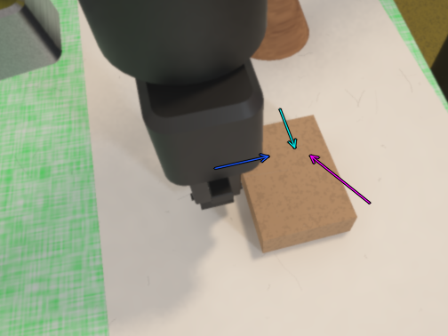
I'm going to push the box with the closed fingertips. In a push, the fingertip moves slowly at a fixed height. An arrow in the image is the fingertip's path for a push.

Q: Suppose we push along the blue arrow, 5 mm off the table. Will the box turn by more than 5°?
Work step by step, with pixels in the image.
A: The push goes from (214, 168) to (268, 156).
In the image, it goes mostly right.
The center of mass is at (289, 180). Projected to the push's height, it's at (288, 185).
The push's line passes above the center of mass.
Pushing right, above the center of mass, turns it clockwise.
Answer: Yes
